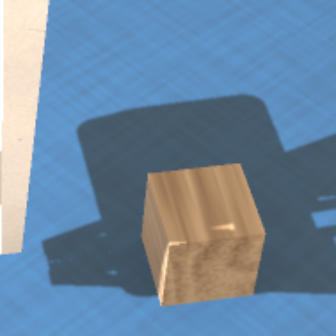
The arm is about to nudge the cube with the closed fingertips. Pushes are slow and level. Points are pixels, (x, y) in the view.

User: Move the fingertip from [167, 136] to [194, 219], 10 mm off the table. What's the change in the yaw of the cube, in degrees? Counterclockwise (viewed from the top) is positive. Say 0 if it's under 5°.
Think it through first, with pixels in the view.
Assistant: In the view, it goes mostly down.
The center of mass is at [200, 234].
The push's line passes through the center of mass.
Pushing down, through the center of mass, slides it with almost no turn.
Answer: 0
